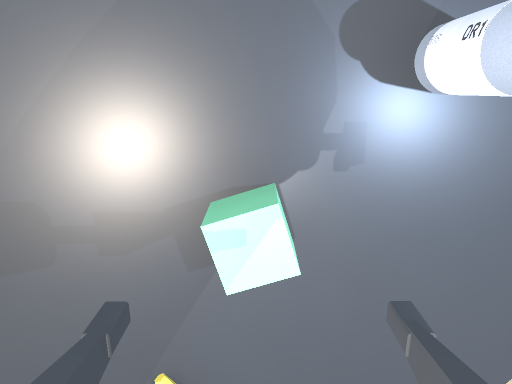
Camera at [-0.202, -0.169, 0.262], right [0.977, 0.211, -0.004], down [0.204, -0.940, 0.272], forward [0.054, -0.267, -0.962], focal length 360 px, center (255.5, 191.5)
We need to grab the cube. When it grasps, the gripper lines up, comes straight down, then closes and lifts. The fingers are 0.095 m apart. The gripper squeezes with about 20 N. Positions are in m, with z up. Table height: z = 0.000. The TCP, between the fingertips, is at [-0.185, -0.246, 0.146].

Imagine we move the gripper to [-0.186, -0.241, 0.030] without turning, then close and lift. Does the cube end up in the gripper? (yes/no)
no
